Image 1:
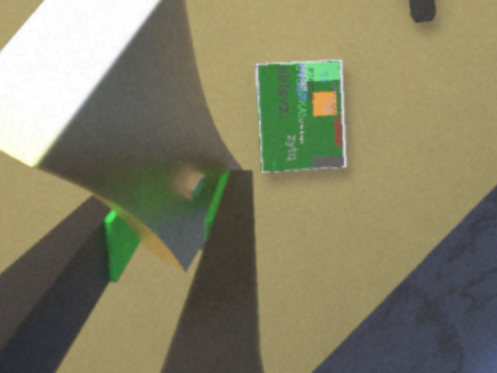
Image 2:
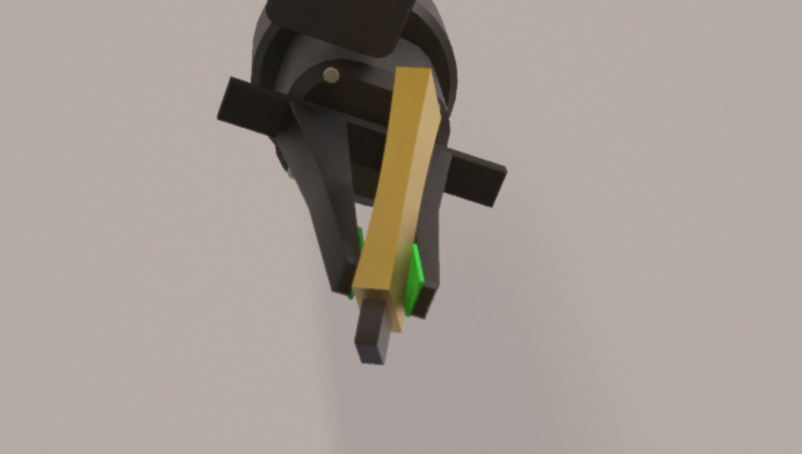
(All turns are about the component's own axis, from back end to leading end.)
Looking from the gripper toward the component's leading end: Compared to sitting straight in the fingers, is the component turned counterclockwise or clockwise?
Clockwise
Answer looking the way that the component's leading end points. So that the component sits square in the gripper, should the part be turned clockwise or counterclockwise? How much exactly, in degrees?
27° counterclockwise
